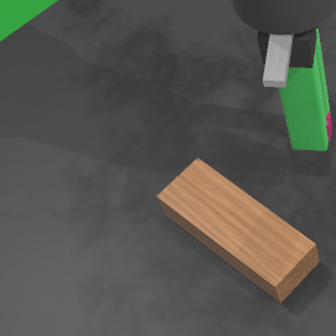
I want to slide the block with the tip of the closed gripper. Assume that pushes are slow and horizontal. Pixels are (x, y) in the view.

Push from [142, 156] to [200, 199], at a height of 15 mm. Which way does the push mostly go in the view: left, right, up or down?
right

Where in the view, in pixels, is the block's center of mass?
[238, 229]

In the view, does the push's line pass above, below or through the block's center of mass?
Through it

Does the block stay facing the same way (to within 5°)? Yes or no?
Yes
